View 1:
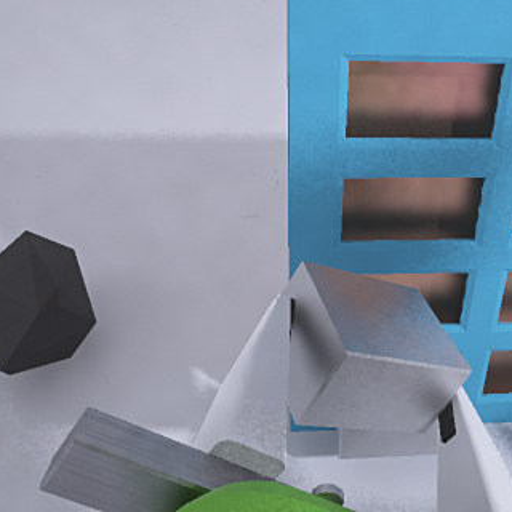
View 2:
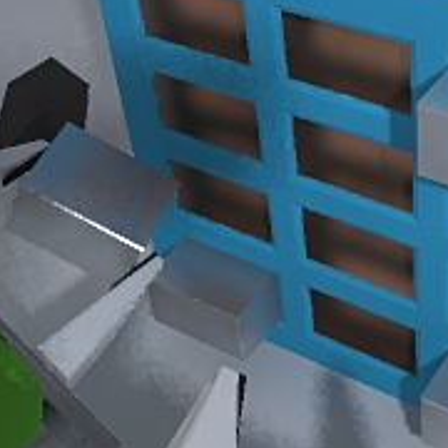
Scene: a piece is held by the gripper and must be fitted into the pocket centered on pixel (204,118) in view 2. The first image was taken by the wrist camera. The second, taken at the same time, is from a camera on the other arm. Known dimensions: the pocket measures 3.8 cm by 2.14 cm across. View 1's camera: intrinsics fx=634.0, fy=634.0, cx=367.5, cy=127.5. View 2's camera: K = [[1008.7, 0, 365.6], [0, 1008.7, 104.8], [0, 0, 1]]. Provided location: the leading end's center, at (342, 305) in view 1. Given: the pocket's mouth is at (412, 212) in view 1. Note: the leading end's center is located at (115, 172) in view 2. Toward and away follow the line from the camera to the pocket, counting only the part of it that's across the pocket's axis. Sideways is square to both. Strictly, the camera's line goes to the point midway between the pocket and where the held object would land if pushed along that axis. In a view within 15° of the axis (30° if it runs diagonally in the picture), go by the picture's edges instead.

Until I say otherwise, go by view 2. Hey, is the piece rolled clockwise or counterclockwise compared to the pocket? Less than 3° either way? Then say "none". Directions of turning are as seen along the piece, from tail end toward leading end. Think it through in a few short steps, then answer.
Across its leading end, its midline runs from (60, 143) to (168, 201)
Matched to the pocket, that would run from (59, 166) to (171, 179)
So it's rolled about 31° clockwise
=> Clockwise
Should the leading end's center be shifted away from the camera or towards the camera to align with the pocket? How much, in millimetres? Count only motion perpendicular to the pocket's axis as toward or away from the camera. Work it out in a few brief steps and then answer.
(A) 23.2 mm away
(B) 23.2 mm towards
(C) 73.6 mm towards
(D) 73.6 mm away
View 2: leading end at (115, 172), pocket at (204, 118)
View 1: leading end at (342, 305), pocket at (412, 212)
Let g be the gap along the axis, d the offset away from view 2's camera, and s the offset downward in view 2
s ≈ -4.5 mm
In view 2 it looks 30.0 mm out along the axis: 0.8 g + 0.6 d + 0.01 s = 30.0
In view 1 it looks -22.6 mm across the axis (right is positive): -0.88 d + 0.48 s = -22.6
Solving: g = 20.1 mm, d = 23.2 mm
=> B
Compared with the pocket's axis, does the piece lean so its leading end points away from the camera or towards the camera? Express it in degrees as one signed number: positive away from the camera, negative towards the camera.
+12
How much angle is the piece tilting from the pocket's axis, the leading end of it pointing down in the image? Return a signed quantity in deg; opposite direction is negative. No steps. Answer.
-13
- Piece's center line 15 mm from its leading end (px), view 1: (365, 350)
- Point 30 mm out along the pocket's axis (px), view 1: (431, 291)
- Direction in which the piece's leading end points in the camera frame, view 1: [-0.39, -0.47, 0.79]
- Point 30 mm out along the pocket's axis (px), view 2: (136, 176)
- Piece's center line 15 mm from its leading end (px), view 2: (93, 206)
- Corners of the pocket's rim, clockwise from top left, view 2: (147, 71), (253, 105), (261, 165), (159, 129)
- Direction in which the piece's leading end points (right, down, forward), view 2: [0.21, -0.58, 0.79]
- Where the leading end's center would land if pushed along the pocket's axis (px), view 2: (159, 136)
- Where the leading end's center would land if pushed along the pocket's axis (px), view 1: (338, 252)
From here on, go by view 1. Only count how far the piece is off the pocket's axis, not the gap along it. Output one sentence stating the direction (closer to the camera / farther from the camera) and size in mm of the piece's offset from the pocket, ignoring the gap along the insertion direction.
The piece is 9.5 mm farther from the camera.
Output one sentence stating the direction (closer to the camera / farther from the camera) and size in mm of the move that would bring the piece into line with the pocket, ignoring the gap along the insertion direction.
Move it 9.5 mm closer to the camera.
